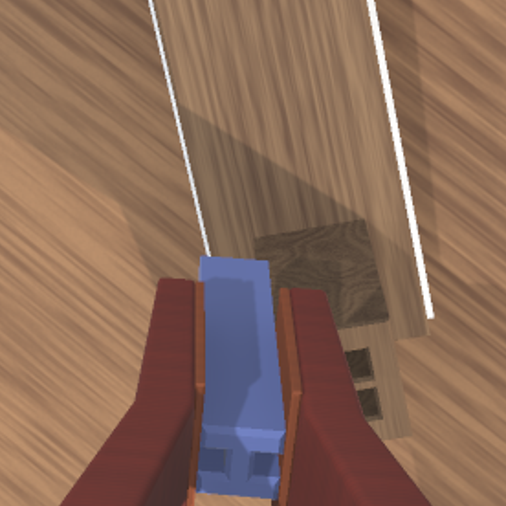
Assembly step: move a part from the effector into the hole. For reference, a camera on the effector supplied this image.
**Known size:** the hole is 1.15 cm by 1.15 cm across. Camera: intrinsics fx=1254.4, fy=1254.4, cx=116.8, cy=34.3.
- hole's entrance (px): (335, 389)
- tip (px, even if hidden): (231, 285)
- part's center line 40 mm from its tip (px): (239, 460)
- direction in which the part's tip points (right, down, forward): [0.06, -0.35, 0.94]
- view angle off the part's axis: 31°
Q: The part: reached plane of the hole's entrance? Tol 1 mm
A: yes
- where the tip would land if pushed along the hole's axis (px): (231, 282)
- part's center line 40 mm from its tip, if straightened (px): (228, 429)
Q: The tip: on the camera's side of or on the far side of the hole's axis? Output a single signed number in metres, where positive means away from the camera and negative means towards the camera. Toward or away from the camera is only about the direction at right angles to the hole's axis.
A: -0.0186
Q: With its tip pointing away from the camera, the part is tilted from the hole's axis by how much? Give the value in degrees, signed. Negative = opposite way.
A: -6
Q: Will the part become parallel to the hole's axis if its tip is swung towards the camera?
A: no
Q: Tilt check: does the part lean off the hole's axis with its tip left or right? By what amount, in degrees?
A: left, 1°
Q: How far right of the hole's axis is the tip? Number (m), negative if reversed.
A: -0.0146
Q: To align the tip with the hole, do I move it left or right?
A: right
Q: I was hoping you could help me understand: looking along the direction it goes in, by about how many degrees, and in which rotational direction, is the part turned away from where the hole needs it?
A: 17° clockwise
